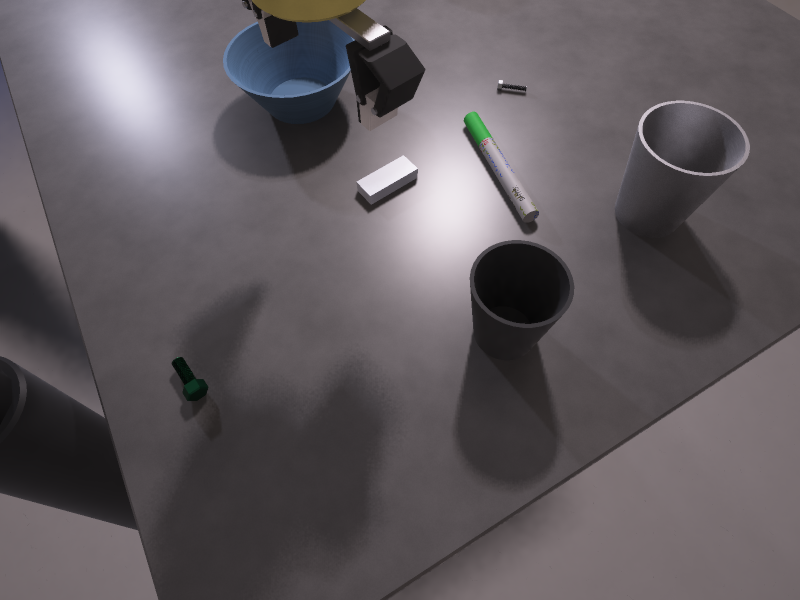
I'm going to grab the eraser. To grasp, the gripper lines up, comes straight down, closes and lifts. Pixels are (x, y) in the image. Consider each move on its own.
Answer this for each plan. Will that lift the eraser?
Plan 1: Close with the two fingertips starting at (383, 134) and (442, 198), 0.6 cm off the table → Yes
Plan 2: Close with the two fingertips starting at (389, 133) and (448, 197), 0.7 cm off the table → Yes
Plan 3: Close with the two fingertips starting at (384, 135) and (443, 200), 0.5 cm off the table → Yes
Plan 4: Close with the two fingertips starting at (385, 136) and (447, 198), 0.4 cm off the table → Yes
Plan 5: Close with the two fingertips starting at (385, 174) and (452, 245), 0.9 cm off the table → No
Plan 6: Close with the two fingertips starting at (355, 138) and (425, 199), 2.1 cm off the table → No
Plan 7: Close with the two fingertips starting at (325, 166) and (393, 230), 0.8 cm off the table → Yes
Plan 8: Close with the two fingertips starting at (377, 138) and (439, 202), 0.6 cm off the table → Yes
